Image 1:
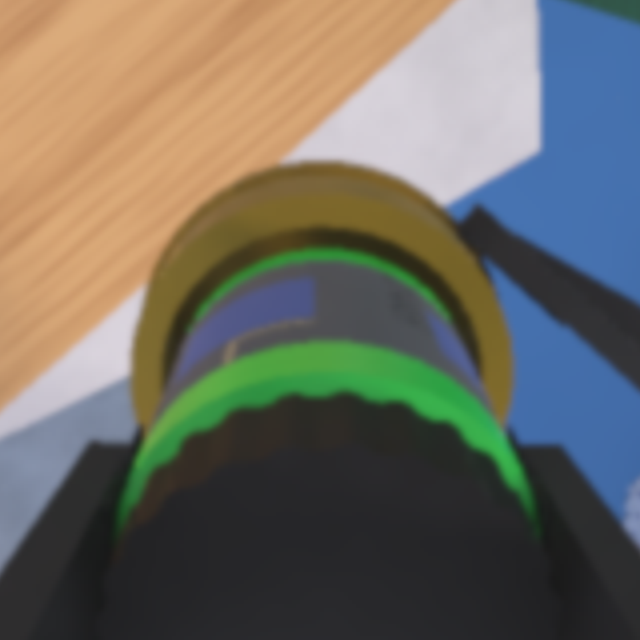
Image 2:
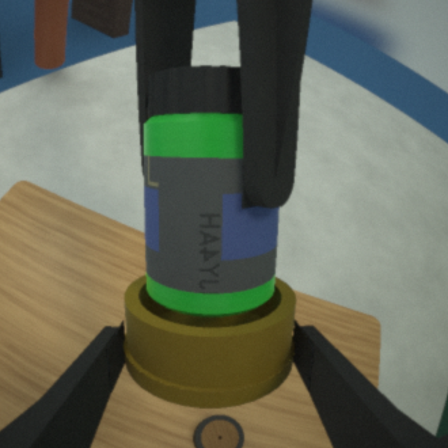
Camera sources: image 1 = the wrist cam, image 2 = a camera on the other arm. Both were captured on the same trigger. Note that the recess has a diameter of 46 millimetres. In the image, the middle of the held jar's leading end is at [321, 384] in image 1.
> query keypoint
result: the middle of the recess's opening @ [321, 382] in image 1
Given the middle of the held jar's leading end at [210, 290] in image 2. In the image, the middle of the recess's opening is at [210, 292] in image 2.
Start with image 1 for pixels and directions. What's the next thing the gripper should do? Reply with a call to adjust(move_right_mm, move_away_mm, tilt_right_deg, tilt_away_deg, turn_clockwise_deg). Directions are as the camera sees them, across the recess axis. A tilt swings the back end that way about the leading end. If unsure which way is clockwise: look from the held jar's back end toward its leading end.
adjust(0.0, 0.0, 0, 0, 0)
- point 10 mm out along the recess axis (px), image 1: [322, 408]
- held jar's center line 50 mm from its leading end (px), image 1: [327, 557]
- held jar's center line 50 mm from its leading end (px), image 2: [212, 132]
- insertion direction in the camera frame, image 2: [-0.01, 0.99, 0.12]
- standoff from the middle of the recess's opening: 0.7 mm
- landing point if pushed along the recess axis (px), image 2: [210, 292]
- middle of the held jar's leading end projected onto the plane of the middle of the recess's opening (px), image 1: [321, 382]
